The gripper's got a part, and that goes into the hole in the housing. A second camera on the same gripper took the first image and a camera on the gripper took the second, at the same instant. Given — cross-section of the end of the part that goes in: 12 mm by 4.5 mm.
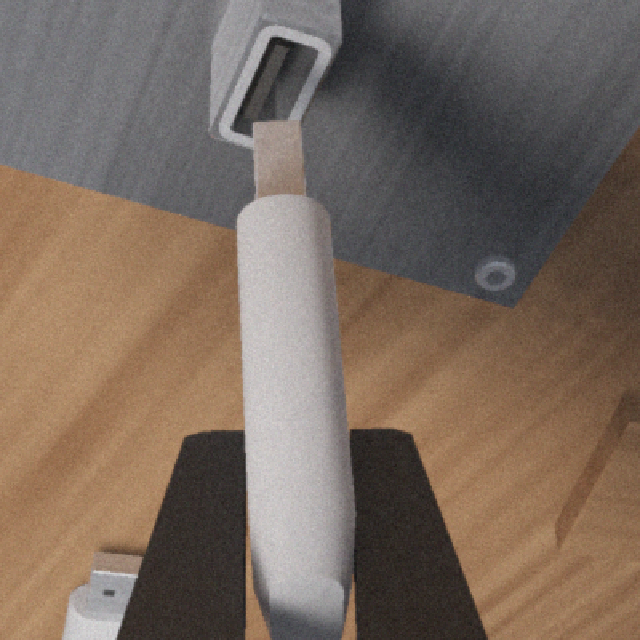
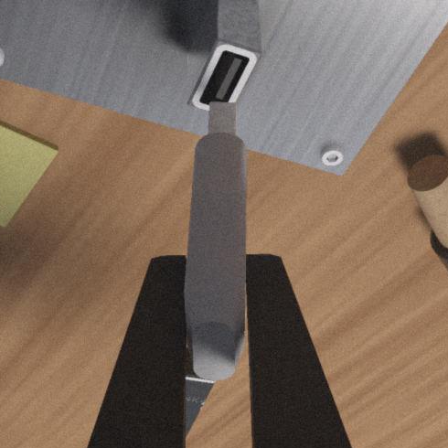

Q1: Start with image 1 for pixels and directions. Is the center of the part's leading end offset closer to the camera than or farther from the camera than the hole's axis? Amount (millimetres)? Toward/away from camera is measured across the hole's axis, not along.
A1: 1 mm closer
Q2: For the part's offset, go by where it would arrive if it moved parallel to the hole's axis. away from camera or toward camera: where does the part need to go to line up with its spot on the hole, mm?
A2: away from camera, 1 mm
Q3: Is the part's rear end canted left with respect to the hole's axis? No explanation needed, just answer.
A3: No
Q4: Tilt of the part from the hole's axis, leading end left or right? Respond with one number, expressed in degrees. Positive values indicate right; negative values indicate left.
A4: -2.4
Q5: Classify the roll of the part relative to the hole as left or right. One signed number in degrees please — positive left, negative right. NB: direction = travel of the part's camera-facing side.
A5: 21.8
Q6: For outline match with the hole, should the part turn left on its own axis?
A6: No
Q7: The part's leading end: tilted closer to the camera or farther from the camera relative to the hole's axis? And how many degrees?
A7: 4.8° closer
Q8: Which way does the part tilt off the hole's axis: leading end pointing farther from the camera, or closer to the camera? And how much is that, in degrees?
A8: 4.8° closer
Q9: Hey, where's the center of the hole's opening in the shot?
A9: [273, 91]
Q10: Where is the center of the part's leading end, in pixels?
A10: [277, 165]
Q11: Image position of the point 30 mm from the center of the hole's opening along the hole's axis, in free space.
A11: [274, 300]
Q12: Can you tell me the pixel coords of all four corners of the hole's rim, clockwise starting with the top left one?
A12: [271, 33], [321, 49], [275, 144], [228, 130]
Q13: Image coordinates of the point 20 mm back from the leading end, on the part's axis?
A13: [288, 326]
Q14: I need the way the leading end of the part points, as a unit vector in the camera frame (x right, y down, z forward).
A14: [-0.06, -0.82, 0.57]
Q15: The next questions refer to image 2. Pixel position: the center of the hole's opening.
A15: [223, 80]
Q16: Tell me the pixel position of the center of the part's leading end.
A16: [223, 130]
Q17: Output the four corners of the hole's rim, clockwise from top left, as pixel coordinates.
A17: [223, 49], [250, 57], [224, 109], [198, 102]
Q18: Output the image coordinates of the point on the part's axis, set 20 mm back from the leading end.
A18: [219, 207]
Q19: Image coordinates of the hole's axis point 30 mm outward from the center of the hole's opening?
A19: [227, 200]
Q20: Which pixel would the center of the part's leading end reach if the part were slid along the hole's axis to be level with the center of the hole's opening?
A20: [221, 83]
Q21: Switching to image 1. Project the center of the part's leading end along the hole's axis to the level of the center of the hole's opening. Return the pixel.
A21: [277, 84]
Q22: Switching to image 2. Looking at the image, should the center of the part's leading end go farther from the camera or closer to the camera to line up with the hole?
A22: Closer
